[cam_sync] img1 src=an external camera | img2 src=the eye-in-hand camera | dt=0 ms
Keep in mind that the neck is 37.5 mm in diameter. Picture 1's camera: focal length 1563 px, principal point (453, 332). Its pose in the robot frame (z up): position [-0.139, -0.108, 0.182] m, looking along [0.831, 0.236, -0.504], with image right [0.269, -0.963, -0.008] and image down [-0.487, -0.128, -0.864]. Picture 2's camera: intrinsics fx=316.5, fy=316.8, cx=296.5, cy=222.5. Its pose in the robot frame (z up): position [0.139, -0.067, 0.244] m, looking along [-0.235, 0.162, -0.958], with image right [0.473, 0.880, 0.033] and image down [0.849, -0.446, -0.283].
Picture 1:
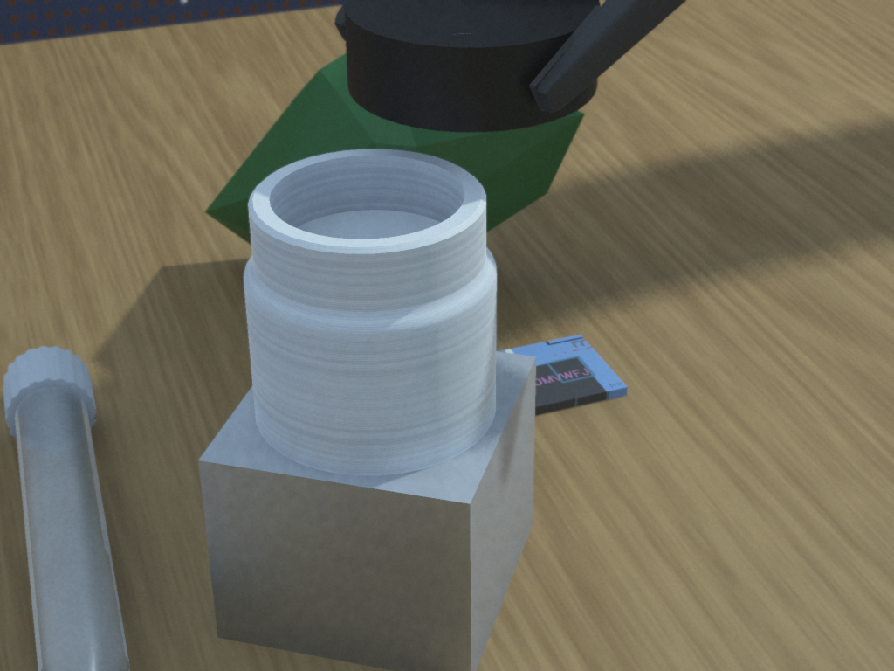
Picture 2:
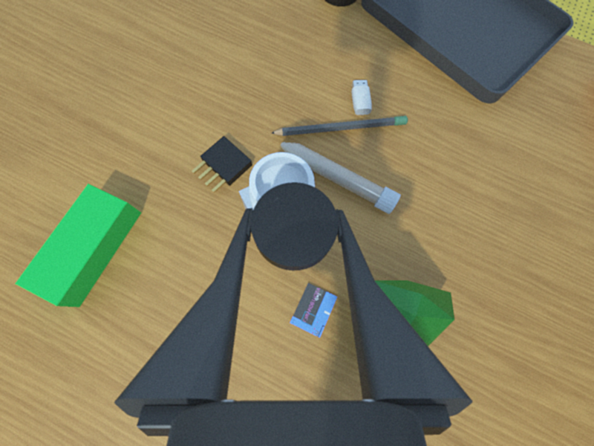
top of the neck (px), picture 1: (367, 194)
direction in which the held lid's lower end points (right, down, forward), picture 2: [-0.03, 0.28, 0.96]
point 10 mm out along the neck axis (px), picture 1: (365, 135)
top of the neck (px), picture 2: (281, 180)
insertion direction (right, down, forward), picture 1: [0.01, 0.86, 0.50]
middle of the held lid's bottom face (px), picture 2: (294, 230)
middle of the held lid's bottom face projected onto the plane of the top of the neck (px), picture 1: (472, 126)
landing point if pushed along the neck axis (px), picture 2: (293, 234)
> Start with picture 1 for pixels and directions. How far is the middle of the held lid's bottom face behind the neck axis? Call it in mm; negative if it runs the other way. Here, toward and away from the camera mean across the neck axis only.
26.9
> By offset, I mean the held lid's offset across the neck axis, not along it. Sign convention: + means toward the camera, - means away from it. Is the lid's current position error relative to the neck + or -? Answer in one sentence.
The error is -.
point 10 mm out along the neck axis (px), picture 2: (281, 173)
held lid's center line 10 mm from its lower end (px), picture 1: (472, 27)
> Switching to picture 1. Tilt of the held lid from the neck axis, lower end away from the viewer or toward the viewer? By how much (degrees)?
0°
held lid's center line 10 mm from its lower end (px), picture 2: (294, 225)
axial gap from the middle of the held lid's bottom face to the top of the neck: 7.6 mm
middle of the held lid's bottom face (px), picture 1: (472, 84)
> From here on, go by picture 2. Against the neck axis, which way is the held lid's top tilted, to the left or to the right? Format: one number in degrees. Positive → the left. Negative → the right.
0
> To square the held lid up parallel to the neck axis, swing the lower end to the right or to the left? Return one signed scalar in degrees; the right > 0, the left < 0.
0
